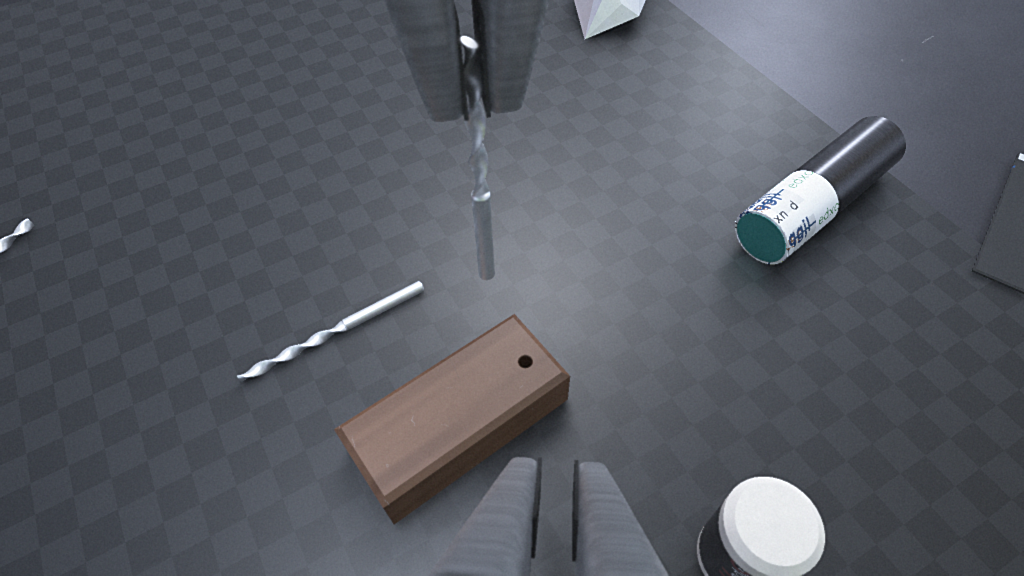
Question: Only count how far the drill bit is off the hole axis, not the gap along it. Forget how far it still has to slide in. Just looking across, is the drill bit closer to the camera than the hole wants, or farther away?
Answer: farther away

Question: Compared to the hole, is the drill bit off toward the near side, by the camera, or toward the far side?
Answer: Toward the far side, 4.5 mm.

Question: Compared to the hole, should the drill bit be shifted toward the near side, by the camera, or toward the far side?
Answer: Toward the near side, 4.5 mm.

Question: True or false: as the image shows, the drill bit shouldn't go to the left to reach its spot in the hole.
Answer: True
